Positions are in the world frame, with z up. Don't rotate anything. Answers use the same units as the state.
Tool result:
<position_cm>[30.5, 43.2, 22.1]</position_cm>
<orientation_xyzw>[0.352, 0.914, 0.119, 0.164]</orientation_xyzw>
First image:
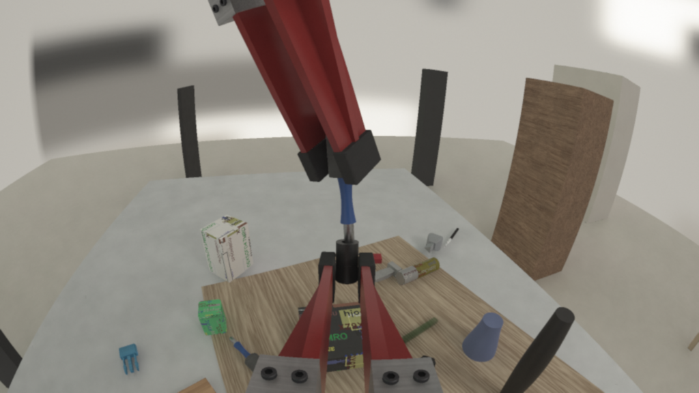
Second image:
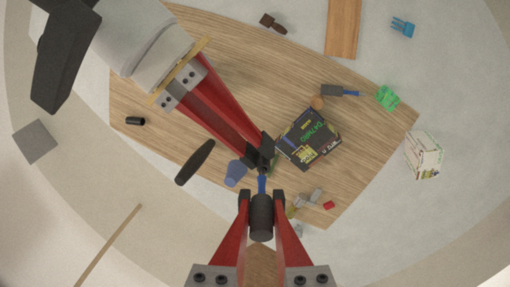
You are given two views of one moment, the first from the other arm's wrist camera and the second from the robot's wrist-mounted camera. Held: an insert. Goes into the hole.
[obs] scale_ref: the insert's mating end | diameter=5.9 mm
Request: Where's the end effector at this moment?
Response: [30.5, 43.2, 22.1]
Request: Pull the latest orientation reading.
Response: [0.352, 0.914, 0.119, 0.164]
